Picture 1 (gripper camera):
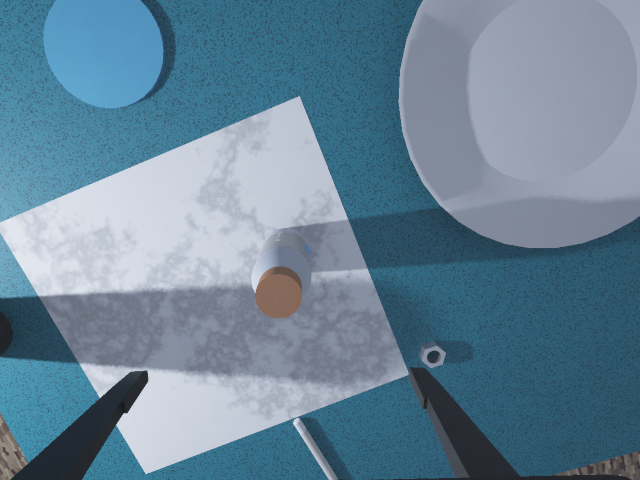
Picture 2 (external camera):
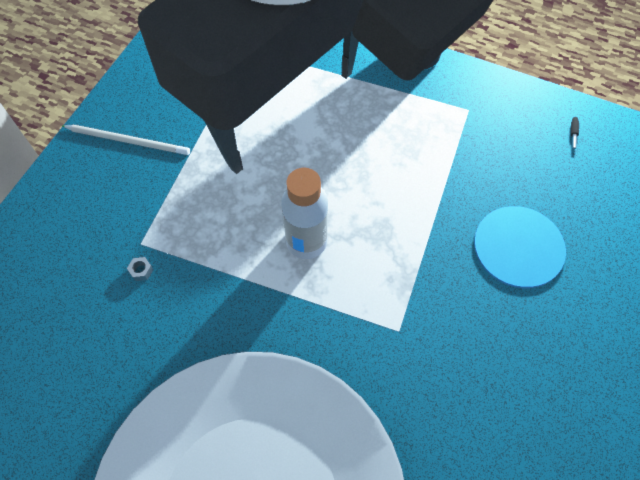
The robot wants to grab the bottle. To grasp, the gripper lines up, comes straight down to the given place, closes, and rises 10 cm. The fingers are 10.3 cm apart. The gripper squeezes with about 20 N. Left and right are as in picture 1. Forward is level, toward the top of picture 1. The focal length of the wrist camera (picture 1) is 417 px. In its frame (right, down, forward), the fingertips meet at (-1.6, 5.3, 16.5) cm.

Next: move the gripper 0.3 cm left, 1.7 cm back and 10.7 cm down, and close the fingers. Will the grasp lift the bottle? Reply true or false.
false

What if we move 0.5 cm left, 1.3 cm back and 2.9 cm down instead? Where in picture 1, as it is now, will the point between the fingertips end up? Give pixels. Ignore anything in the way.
(273, 365)

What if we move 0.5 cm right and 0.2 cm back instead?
(291, 377)

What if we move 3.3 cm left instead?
(195, 375)

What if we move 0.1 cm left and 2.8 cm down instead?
(280, 341)

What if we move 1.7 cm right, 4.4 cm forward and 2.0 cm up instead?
(325, 284)

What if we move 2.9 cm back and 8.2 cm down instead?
(288, 344)

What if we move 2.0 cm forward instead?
(278, 326)

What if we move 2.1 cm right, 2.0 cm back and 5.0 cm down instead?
(326, 356)
